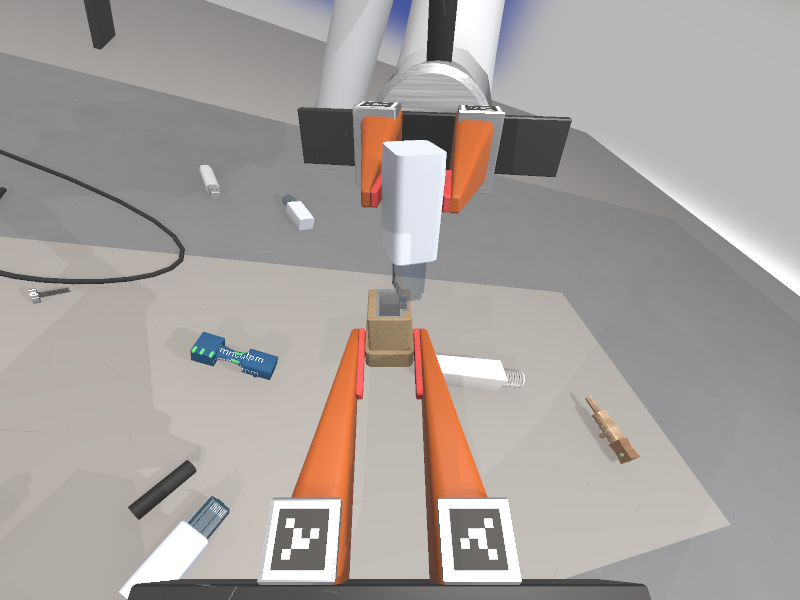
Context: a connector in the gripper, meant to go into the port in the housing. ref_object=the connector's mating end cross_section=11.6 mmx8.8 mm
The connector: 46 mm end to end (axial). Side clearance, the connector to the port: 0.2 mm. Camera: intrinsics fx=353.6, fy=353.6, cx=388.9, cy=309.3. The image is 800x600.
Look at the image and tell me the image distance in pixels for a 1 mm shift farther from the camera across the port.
2.0
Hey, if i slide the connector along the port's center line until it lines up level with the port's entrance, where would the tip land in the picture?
[405, 298]
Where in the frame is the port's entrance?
[389, 303]
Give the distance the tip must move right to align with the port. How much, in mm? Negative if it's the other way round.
-5.6
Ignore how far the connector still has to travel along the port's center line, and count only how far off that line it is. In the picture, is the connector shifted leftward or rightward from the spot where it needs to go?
It's shifted rightward.
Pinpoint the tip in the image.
[406, 291]
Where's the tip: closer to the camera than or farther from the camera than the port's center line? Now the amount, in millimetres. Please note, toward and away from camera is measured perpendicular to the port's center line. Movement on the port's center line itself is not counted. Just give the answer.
farther, 2.8 mm
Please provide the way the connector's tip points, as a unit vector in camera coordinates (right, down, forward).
[-0.01, 0.80, 0.60]
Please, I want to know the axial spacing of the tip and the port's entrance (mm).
3.0 mm
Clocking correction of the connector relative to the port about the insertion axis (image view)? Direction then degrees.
CW 15 deg
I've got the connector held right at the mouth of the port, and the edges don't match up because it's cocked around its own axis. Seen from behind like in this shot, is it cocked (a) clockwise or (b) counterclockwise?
b
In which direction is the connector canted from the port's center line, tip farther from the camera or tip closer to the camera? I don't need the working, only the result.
closer
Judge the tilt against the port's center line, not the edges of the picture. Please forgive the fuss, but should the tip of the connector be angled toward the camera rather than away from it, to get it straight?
No
